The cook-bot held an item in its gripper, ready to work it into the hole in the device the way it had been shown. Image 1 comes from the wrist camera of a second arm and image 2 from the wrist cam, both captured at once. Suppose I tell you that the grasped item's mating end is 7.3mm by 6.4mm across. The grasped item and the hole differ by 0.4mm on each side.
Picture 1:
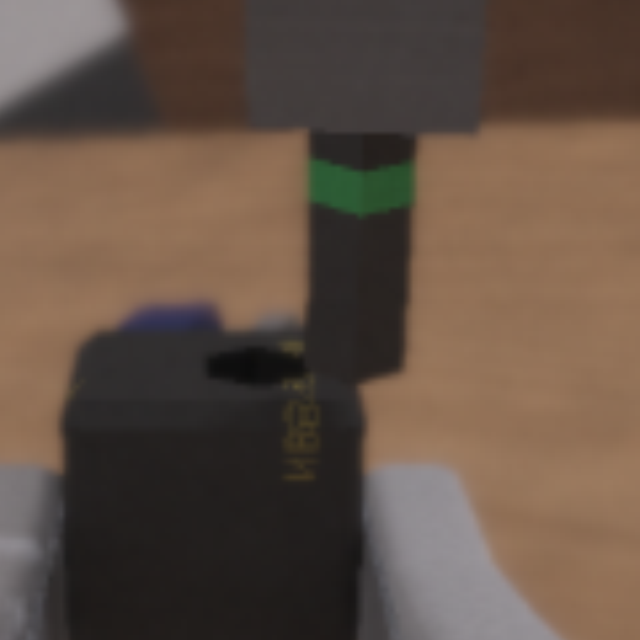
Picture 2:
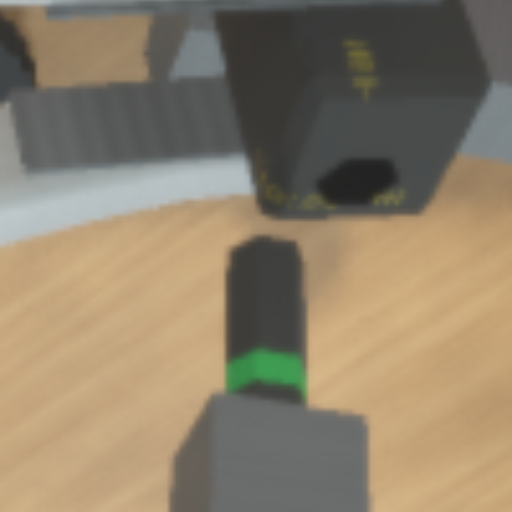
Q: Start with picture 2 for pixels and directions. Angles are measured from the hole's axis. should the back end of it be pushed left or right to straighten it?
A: right
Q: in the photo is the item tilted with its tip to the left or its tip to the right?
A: right
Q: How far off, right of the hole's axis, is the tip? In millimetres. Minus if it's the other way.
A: -9.5
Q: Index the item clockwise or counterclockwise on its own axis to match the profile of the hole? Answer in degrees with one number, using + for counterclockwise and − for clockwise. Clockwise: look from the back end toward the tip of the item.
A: 6.0
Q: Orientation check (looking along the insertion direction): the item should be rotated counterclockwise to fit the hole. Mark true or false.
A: True
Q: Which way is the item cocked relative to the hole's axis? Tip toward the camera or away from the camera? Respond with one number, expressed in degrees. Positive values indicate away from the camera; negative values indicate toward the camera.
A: 5.2
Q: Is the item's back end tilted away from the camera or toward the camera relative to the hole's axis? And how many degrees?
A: 5.2 deg toward
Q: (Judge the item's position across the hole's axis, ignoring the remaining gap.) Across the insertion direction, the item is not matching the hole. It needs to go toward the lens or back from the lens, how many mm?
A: Toward the lens, 2.6 mm.
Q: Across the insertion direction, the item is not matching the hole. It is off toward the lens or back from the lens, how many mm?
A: Back from the lens, 2.6 mm.
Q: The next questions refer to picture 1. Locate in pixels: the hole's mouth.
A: (257, 366)
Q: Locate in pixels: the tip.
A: (355, 356)
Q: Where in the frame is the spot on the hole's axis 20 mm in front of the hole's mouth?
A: (259, 78)
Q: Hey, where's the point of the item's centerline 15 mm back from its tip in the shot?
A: (363, 141)
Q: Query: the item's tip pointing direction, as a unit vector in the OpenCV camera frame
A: [0.01, 0.88, 0.48]
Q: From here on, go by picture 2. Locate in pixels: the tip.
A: (266, 256)
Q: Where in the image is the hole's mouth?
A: (357, 181)
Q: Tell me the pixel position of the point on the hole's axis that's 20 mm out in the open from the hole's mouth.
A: (412, 379)
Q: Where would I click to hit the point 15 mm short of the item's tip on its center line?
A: (266, 403)
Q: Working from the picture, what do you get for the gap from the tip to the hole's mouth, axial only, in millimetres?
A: 3.6
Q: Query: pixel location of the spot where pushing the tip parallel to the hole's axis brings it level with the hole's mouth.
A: (258, 223)
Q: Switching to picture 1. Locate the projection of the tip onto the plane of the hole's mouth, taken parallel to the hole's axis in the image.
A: (353, 408)
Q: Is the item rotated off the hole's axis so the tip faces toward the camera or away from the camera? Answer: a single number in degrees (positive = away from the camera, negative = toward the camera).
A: 11.9
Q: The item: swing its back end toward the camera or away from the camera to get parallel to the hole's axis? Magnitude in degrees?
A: 11.9 deg away
